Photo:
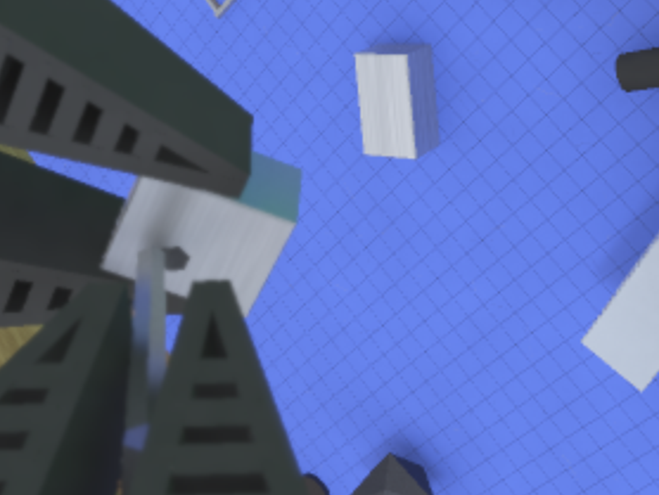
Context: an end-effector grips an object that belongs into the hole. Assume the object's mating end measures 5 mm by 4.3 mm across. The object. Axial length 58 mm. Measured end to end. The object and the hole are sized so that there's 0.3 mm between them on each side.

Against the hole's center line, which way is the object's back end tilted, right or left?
right
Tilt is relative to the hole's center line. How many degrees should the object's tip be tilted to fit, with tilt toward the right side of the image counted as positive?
6°
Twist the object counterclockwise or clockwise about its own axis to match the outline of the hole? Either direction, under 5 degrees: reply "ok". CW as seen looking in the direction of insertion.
clockwise
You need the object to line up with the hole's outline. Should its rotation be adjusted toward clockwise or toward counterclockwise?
It should be adjusted toward clockwise.
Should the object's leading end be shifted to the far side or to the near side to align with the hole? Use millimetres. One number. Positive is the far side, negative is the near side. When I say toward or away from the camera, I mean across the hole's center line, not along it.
+0.5
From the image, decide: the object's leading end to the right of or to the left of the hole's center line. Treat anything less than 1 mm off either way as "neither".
left
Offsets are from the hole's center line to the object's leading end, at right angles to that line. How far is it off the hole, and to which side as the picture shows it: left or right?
3.5 mm to the left
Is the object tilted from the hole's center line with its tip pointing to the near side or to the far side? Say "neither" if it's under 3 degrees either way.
far side
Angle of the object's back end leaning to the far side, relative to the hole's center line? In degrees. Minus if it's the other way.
-20
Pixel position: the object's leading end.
(150, 259)
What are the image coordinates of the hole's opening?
(173, 259)
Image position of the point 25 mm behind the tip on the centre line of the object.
(148, 328)
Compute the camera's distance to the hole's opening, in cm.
16.3 cm
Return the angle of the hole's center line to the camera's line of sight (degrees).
41
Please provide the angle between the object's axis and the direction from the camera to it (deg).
21
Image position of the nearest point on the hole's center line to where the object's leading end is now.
(171, 266)
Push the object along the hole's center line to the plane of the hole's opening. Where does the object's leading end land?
(153, 251)
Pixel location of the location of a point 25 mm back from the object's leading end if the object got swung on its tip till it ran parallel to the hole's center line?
(113, 378)
